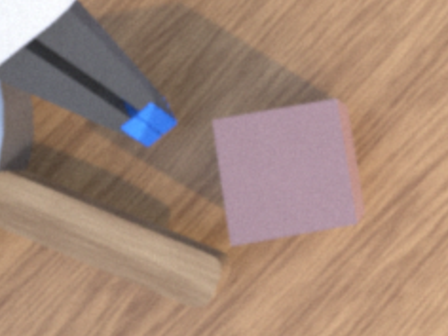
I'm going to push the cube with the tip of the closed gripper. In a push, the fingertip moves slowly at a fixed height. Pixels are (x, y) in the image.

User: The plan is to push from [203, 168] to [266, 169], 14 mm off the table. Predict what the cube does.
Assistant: It slides along with almost no turn.
